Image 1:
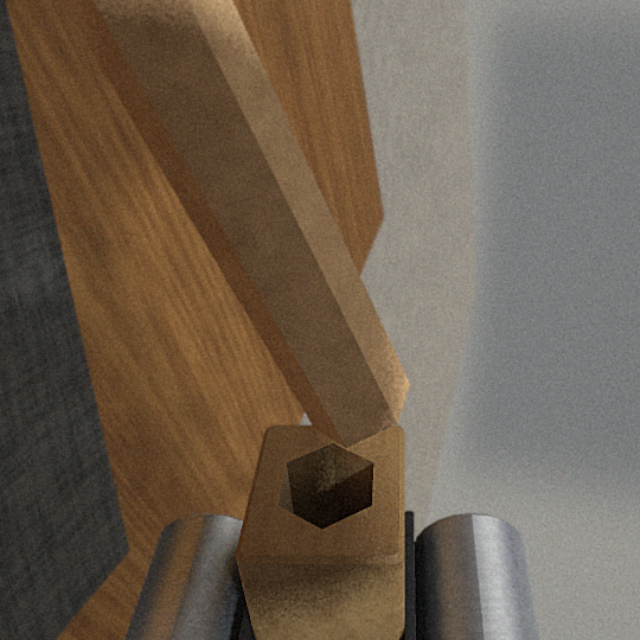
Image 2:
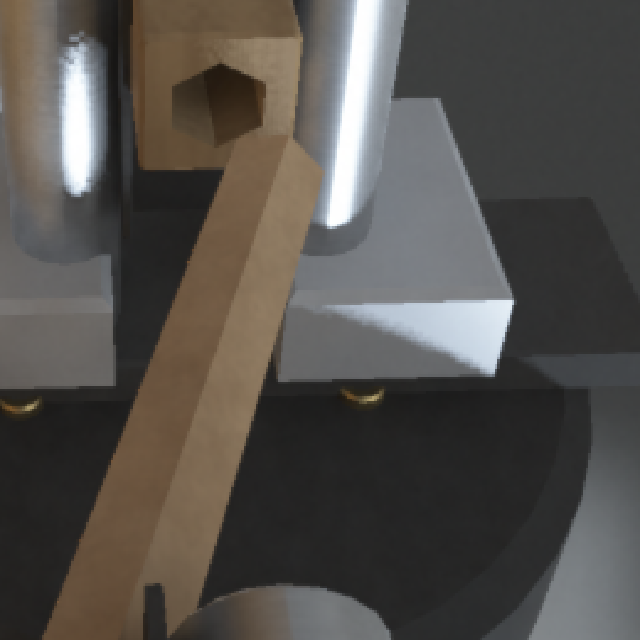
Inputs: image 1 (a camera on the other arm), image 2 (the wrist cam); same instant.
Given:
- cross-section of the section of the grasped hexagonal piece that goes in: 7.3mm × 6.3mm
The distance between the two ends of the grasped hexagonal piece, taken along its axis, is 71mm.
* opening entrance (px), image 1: (327, 483)
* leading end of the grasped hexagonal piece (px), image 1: (362, 406)
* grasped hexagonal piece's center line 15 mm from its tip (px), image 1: (267, 225)
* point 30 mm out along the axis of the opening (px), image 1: (289, 94)
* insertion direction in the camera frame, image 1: [0.00, 0.84, 0.54]
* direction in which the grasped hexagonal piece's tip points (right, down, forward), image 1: [0.34, 0.80, 0.49]
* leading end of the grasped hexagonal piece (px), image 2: (273, 173)
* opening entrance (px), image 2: (218, 106)
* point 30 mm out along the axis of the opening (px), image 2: (275, 429)
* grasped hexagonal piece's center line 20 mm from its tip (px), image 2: (202, 379)
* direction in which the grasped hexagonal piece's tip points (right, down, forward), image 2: [0.33, -0.56, 0.76]
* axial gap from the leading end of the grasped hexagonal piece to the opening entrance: 8 mm
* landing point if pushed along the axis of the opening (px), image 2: (257, 103)
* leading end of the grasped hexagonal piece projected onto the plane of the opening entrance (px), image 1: (366, 482)
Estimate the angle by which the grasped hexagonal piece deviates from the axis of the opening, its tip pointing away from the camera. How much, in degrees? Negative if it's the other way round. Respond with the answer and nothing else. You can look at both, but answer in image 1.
-4
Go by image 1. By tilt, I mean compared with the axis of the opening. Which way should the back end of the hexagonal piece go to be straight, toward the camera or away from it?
Toward the camera, by 4°.
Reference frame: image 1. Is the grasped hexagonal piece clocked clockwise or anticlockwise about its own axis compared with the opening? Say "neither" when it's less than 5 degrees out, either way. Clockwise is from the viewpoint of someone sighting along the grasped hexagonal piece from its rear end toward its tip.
clockwise
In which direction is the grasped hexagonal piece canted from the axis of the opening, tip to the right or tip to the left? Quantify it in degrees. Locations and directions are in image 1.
19 degrees right
